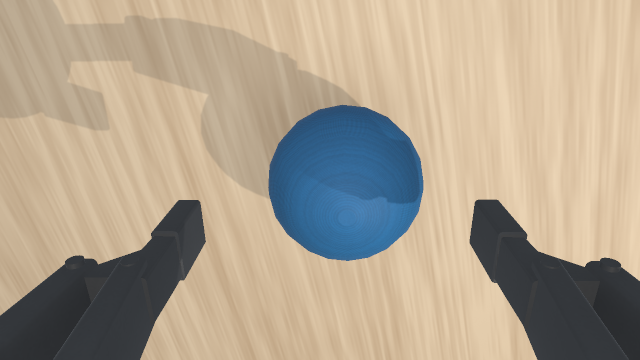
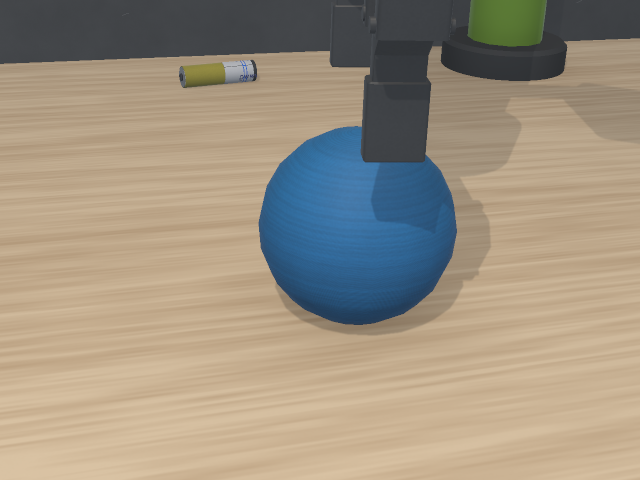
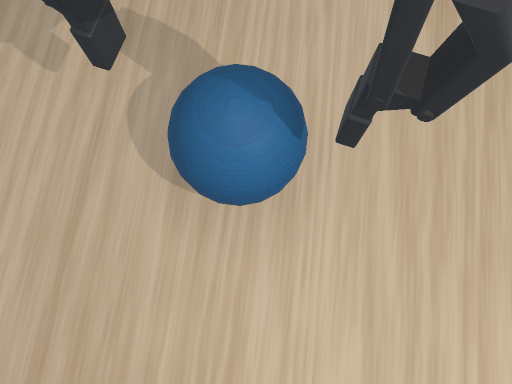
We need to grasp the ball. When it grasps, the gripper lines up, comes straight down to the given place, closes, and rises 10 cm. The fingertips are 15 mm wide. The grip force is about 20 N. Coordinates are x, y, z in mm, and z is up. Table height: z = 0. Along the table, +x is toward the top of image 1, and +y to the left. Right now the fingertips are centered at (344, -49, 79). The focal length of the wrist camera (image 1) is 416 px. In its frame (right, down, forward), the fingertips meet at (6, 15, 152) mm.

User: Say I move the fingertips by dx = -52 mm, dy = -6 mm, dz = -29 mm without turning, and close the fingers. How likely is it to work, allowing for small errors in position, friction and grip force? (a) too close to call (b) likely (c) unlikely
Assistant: c

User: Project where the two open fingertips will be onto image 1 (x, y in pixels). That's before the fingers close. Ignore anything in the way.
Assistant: (244, 289) and (449, 290)
